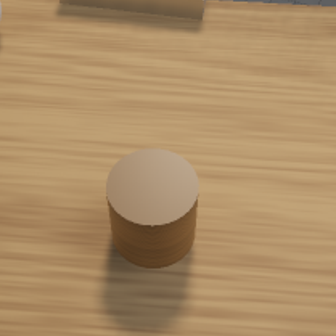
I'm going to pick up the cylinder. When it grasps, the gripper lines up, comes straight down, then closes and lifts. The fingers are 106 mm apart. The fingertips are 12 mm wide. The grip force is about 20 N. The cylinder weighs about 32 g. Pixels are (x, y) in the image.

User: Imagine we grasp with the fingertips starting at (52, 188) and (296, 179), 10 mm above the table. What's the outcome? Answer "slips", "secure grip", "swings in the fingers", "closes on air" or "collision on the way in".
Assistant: slips
